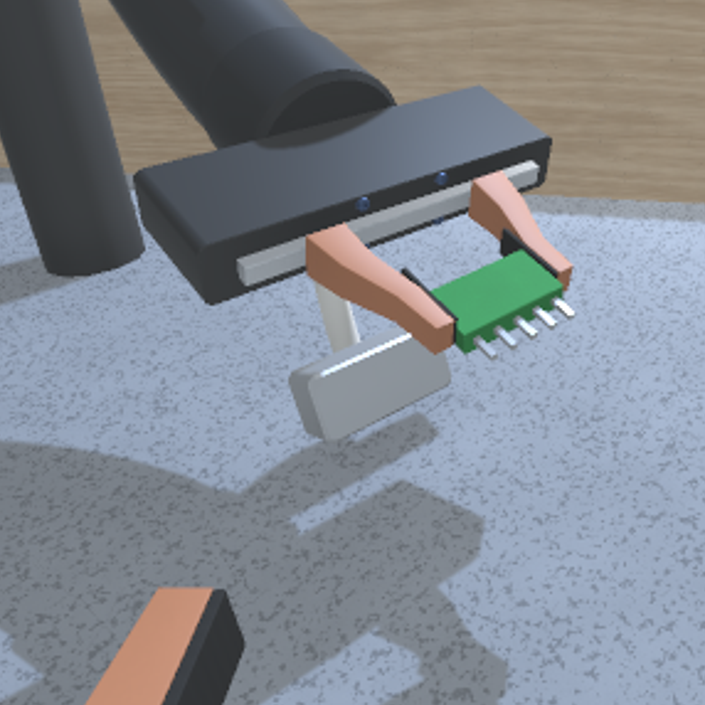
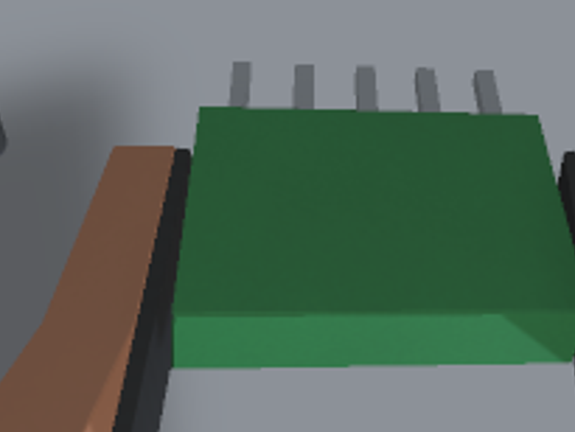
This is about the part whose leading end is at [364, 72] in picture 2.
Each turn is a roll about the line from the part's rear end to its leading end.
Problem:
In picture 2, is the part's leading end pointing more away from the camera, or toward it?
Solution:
Away
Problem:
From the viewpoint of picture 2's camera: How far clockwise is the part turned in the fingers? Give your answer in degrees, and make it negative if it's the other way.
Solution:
6
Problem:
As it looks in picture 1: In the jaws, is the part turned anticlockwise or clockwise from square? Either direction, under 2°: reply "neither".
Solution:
Anticlockwise
